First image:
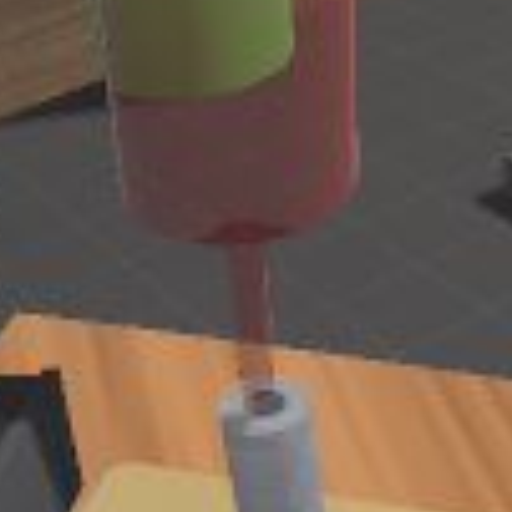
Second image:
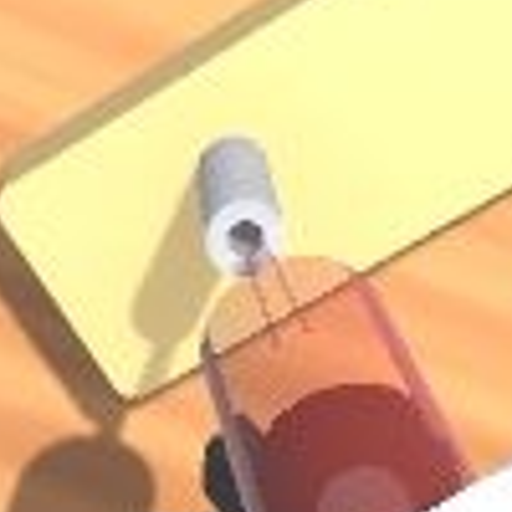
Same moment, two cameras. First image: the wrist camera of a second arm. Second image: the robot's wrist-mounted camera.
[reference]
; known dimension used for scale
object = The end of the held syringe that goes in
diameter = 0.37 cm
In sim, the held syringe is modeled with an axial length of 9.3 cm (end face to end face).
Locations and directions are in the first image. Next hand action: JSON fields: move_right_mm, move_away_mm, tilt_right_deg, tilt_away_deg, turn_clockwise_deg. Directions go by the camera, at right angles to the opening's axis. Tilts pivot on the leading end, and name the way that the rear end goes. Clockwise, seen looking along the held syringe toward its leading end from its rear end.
{"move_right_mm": 0.4, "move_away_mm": 1.8, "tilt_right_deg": -2, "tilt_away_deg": 4, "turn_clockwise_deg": 0}
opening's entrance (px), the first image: [264, 403]
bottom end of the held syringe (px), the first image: [257, 390]
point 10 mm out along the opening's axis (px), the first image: [251, 314]
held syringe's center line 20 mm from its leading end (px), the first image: [240, 202]
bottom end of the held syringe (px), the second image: [259, 260]
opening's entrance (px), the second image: [245, 239]
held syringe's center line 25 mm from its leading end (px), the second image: [300, 357]
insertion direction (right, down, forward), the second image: [0.00, -0.53, 0.85]
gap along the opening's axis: 3.0 mm
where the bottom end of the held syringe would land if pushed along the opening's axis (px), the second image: [257, 250]
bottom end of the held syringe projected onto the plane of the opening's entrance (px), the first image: [261, 416]
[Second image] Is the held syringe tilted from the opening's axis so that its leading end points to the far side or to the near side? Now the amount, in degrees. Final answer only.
1° to the near side
